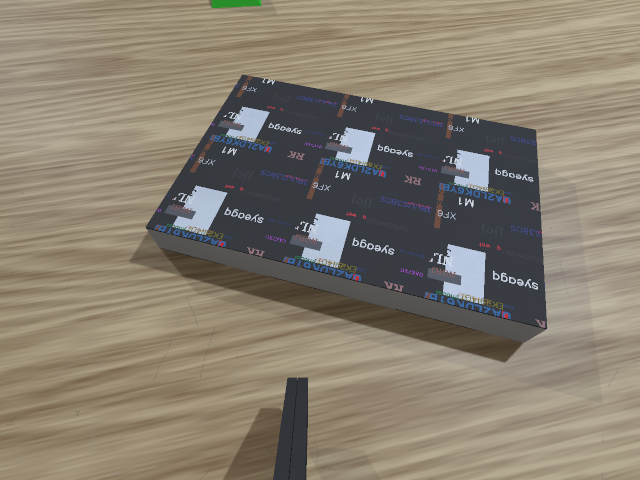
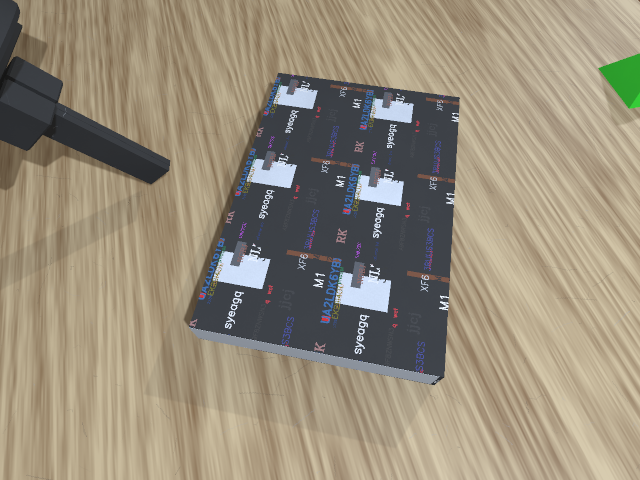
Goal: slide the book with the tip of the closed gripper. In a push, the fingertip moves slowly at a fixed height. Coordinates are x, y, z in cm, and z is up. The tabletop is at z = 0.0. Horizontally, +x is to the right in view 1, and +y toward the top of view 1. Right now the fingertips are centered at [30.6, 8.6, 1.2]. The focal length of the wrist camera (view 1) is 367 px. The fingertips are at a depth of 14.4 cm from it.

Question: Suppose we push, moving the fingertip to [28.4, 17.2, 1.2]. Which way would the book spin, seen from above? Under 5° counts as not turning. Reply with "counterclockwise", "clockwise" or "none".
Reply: clockwise

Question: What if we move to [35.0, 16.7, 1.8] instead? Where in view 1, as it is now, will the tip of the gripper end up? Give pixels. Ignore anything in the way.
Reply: [391, 223]

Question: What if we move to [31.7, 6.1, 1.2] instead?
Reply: [326, 477]

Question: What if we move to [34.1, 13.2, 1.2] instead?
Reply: [376, 292]
